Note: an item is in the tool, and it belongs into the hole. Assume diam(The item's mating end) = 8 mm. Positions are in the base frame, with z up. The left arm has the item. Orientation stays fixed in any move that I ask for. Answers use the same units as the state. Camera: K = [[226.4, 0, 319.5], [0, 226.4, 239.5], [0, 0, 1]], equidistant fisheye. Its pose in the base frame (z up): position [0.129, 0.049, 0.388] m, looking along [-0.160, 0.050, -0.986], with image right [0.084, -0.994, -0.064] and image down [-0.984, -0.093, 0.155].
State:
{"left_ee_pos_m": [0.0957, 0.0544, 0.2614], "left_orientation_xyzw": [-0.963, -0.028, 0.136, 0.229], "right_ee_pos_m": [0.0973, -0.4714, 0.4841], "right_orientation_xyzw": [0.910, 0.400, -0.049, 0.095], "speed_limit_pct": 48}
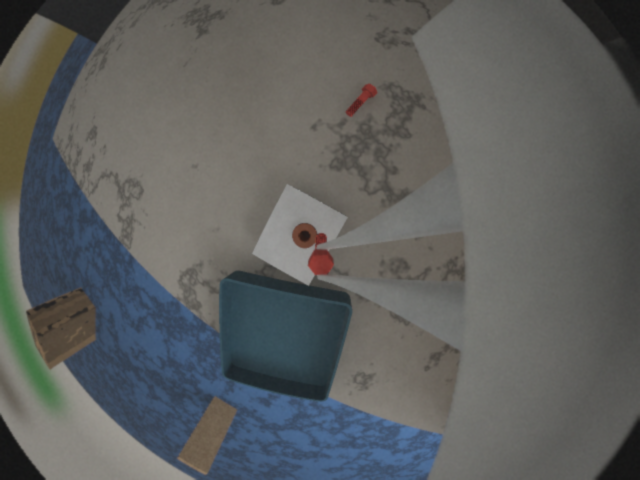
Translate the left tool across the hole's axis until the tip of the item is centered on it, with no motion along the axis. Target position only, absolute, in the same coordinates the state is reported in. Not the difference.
[0.0921, 0.0693, 0.2614]
